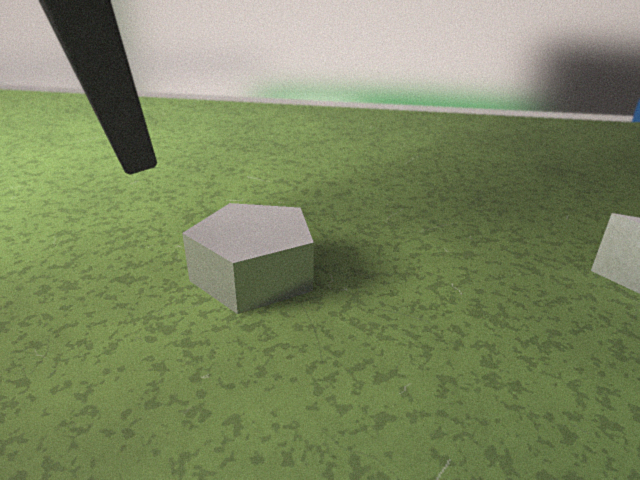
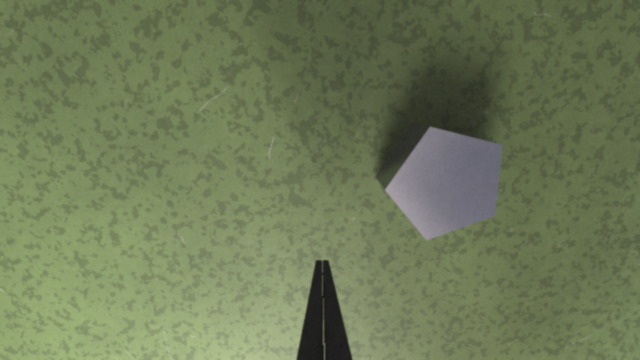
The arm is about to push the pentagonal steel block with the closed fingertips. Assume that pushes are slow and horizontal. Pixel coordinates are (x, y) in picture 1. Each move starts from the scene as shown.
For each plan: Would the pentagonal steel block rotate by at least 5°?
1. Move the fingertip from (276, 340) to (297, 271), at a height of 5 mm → Yes
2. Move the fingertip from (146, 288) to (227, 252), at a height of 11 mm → Yes
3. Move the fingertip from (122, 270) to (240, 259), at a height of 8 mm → No
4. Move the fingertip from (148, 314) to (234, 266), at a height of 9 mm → No
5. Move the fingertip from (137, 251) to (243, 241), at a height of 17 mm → No
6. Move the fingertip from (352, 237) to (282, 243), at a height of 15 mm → No
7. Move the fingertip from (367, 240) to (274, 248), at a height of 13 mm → No
